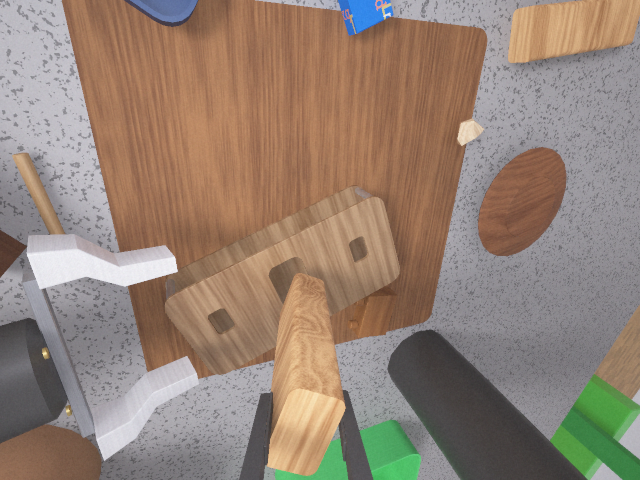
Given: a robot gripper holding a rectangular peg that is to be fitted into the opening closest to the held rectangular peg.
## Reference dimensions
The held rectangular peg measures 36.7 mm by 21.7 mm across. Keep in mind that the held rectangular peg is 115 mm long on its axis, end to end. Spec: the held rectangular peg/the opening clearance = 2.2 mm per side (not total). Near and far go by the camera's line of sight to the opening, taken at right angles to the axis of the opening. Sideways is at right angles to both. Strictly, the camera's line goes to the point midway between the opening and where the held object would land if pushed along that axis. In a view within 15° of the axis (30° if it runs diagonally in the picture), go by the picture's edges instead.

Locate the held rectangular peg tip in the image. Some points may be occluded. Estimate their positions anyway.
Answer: (301, 299)
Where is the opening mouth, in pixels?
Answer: (293, 284)
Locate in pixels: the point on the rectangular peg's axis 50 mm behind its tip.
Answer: (302, 338)
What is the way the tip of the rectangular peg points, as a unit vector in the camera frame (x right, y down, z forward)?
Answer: [-0.06, -0.26, 0.96]
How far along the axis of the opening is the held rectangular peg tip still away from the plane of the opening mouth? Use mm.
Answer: 16 mm
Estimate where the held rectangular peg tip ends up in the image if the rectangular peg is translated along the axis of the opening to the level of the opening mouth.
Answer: (294, 287)
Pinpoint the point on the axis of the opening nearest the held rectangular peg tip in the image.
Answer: (300, 295)
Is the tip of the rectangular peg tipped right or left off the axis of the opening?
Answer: Right
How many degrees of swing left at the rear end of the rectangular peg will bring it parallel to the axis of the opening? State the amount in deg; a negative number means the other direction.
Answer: -12
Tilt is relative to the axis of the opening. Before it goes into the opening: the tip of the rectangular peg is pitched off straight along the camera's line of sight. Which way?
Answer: Away from the lens
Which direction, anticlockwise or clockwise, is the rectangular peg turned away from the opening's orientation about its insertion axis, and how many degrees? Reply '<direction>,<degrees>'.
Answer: clockwise,42
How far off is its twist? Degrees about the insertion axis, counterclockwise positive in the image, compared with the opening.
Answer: -42
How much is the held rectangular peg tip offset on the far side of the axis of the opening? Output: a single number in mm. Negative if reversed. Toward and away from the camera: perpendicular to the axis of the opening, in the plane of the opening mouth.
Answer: 4
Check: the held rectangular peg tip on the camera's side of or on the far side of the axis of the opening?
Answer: Far side
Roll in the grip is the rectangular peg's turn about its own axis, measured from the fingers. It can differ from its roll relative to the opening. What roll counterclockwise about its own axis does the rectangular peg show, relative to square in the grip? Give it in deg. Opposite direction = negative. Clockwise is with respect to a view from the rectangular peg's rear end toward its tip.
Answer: -21
